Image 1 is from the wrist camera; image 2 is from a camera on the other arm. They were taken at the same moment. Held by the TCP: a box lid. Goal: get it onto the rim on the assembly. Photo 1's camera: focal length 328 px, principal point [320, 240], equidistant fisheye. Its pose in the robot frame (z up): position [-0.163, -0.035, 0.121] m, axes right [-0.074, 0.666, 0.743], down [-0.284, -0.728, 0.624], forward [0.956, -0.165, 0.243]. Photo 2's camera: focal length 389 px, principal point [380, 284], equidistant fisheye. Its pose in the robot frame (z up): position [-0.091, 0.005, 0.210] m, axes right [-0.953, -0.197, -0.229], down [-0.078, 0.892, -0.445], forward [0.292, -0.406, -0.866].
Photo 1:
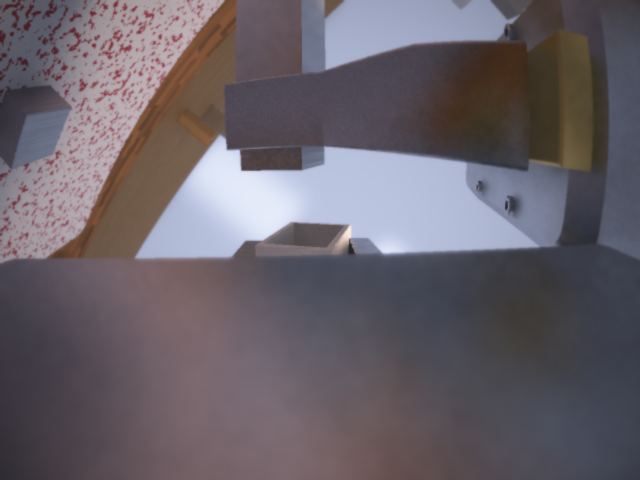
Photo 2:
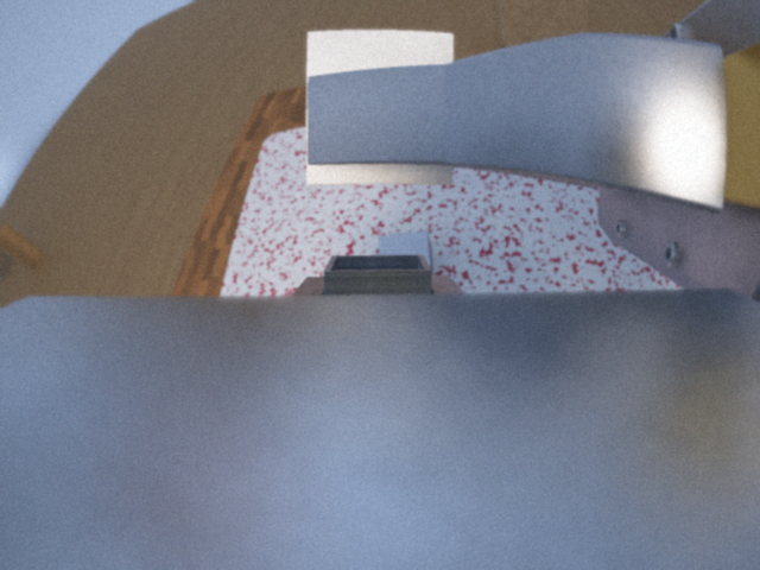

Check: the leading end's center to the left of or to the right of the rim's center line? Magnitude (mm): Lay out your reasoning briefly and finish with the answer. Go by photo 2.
Leading end at [379, 182], rim at [377, 262]
Gap along the axis ≈ 21.1 mm
Pushed straight on, it lands at [379, 268]
Its miss has a component of 2.2 px to the right
Scale that way ≈ 3.9 px/mm
Offset = 2.2 / 3.9 = 0.6 mm
Answer: 0.6 mm right
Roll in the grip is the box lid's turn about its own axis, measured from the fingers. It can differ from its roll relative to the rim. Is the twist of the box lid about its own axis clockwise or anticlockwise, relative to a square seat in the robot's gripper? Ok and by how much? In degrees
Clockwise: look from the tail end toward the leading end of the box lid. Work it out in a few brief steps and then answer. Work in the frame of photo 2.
Across its leading end, its midline runs from [314, 183] to [442, 183]
Square in the fingers, that would run from [320, 182] to [443, 184]
So it's rolled about 17° anticlockwise
Answer: 17° anticlockwise
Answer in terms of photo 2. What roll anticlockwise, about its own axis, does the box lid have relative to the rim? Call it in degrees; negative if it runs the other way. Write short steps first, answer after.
Across its leading end, its midline runs from [314, 183] to [442, 183]
Matched to the rim, that would run from [314, 183] to [443, 183]
So it's rolled about 1° anticlockwise
Answer: 1
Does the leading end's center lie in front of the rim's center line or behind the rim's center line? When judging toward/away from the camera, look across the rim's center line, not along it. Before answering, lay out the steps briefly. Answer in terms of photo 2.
Photo 2: leading end at [379, 182], rim at [377, 262]
Photo 1: leading end at [307, 233], rim at [286, 167]
Let g be the gap along the axis, d the offset away from photo 2's camera, and s the offset to the right in photo 2
s ≈ 0.6 mm
In photo 2 it looks 19.0 mm out along the axis: 0.97 g + 0.23 d = 19.0
In photo 1 it looks 6.1 mm across the axis (right is positive): -0.94 d - 0.33 s = 6.1
Solving: g = 21.2 mm, d = -6.7 mm
Answer: in front
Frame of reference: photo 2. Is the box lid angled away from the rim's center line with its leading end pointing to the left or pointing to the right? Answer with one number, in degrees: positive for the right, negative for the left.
-1
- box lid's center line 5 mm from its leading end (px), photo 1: [308, 248]
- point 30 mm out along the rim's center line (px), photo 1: [289, 257]
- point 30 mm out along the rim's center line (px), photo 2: [376, 147]
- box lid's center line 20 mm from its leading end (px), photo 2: [379, 100]
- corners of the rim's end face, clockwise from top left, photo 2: [331, 255], [423, 254], [431, 270], [323, 271]
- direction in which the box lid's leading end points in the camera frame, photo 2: [0.00, 0.96, 0.29]
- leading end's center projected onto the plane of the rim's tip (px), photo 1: [306, 167]
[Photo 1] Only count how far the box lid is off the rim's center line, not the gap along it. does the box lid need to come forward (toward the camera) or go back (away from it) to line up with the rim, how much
back, 2.6 mm
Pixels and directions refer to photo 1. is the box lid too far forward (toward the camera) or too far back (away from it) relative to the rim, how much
too far forward, 2.6 mm
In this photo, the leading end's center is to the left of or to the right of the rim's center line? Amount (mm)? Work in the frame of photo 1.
6.2 mm right
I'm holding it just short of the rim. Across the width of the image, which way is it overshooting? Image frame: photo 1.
To the right.
